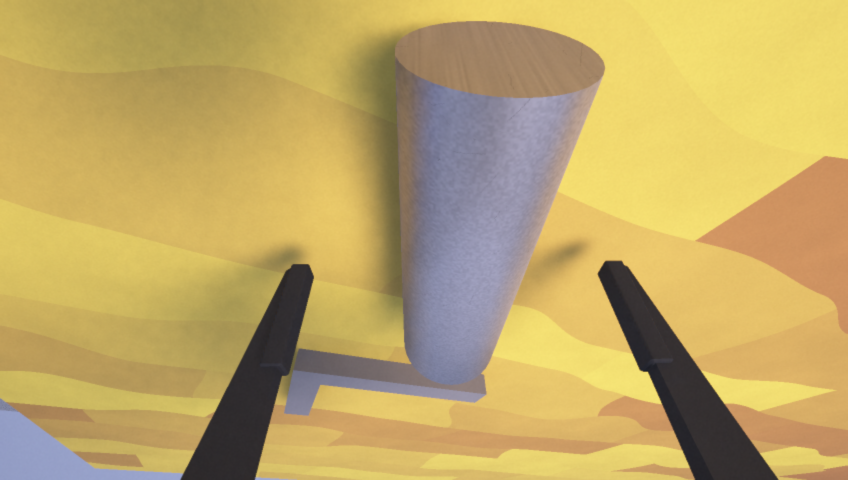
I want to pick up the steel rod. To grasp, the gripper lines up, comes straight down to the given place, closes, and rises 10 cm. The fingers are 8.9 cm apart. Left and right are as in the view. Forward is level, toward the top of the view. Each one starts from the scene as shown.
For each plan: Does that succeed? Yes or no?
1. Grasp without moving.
Yes
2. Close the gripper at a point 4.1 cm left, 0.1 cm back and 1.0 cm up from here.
No
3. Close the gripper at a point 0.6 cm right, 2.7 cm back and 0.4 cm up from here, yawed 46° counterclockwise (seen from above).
No
